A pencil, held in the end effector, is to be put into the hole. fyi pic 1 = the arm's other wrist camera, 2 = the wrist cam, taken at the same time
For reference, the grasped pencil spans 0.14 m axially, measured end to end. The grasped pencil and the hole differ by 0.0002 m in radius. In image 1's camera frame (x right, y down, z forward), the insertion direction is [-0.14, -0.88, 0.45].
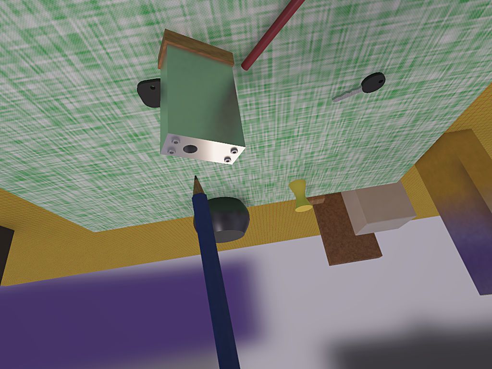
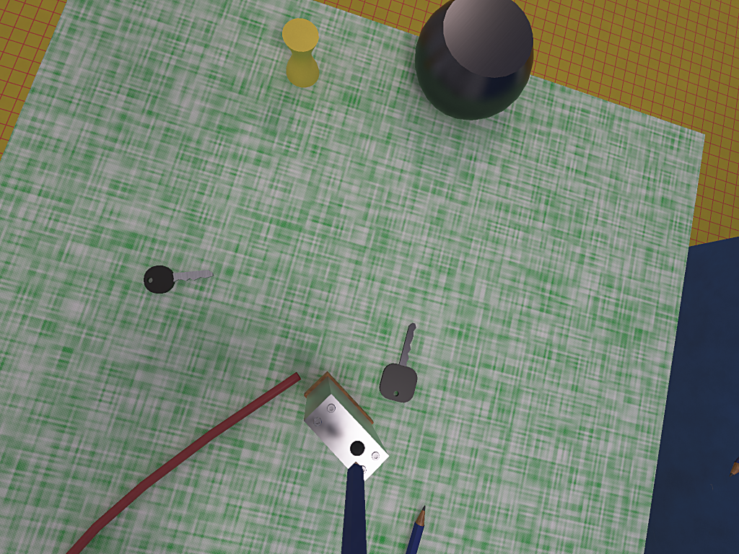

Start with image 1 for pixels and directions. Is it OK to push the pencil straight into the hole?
No. Tilt the pencil's rear end 5.4 degrees left and 2.5 degrees away from the camera, pivoting on its leading end. Shift the pencil 2.0 mm left and 2.0 mm away from the camera. Then guide it straight in.
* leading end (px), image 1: (195, 175)
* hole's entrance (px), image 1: (190, 149)
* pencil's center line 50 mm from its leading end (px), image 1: (211, 266)
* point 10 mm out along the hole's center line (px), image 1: (191, 163)
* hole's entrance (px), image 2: (357, 448)
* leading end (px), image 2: (355, 462)
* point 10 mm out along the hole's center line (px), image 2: (359, 454)
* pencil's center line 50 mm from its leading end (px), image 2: (355, 507)
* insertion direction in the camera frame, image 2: [-0.13, 0.11, 0.99]
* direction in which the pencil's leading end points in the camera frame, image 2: [-0.03, 0.12, 0.99]
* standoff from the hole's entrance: 19.1 mm
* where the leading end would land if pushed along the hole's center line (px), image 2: (352, 450)
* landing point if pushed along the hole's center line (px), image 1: (193, 147)
